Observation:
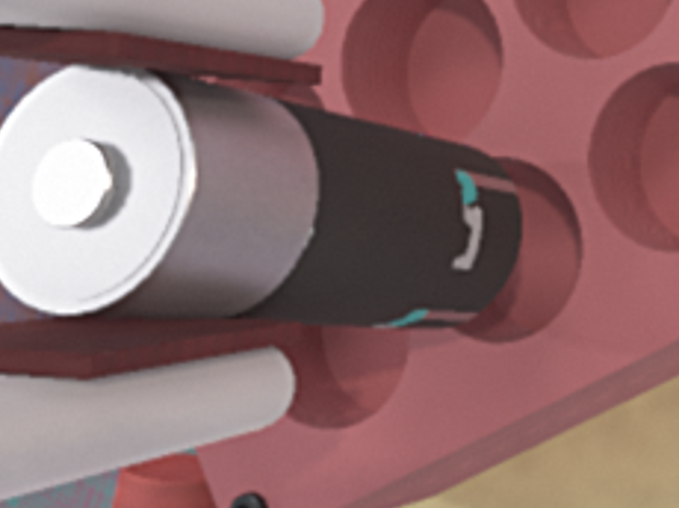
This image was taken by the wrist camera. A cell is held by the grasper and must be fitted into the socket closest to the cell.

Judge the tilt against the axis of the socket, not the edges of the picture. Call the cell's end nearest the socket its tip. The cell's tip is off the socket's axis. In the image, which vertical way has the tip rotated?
Down
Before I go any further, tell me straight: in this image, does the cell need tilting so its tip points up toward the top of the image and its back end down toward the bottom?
Yes
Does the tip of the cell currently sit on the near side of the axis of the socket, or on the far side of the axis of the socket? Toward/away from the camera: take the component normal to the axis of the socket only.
Far side
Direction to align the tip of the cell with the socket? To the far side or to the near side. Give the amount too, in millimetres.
1.9 mm to the near side
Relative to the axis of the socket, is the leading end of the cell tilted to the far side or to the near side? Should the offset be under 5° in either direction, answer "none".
none
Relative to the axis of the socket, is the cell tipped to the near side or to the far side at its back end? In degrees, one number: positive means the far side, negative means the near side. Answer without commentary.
1
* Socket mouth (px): (497, 249)
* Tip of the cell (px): (441, 235)
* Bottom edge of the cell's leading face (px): (434, 330)
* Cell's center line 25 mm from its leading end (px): (290, 214)
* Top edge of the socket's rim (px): (496, 156)
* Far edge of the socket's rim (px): (415, 252)
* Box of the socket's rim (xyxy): [415, 156, 582, 343]
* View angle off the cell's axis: 40°
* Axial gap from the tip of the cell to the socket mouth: 9.2 mm
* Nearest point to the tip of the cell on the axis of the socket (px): (453, 251)
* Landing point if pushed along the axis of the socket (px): (485, 234)
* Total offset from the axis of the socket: 3.0 mm
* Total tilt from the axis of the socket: 7°
